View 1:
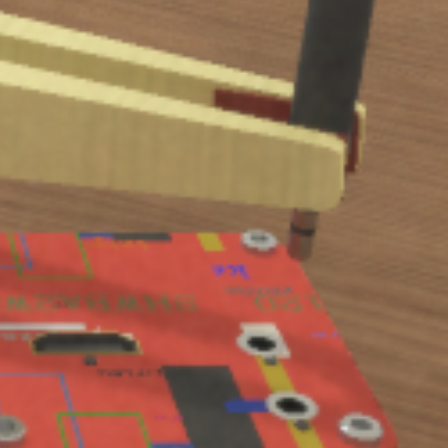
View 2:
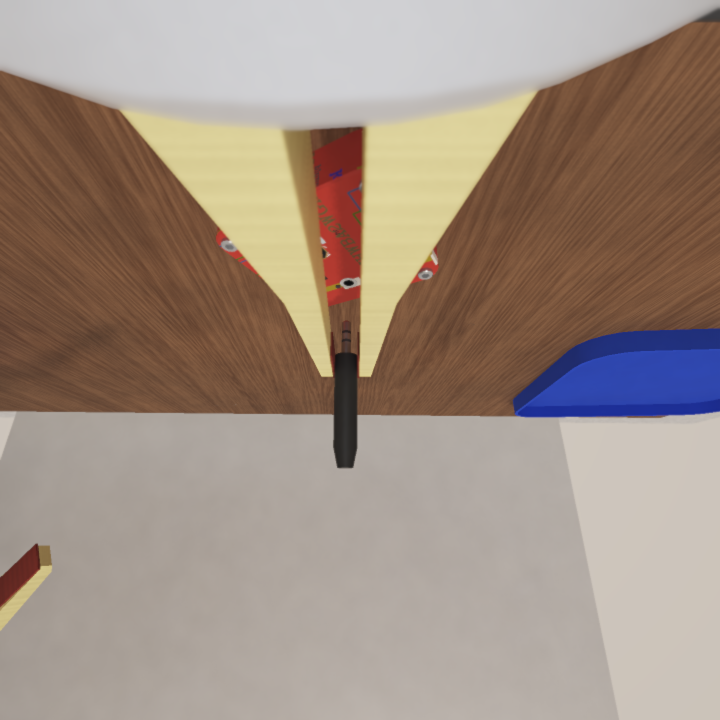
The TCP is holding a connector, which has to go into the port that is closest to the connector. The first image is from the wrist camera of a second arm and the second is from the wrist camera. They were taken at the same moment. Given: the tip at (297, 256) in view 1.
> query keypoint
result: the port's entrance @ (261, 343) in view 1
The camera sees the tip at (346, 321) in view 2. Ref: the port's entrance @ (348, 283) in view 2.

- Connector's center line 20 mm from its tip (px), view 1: (320, 125)

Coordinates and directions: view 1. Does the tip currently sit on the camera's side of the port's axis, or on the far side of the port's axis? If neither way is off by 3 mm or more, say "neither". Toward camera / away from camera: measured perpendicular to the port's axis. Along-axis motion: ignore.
neither
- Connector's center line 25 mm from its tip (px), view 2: (345, 384)
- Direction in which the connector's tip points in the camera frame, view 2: [0.00, -0.95, 0.32]

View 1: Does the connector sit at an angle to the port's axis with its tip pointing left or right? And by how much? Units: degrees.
3° left

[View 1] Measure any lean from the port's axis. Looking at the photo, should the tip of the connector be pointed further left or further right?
It should be pointed further right.
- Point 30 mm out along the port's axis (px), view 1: (280, 149)
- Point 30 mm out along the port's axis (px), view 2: (348, 353)
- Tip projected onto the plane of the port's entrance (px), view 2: (346, 288)
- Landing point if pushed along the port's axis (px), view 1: (287, 353)
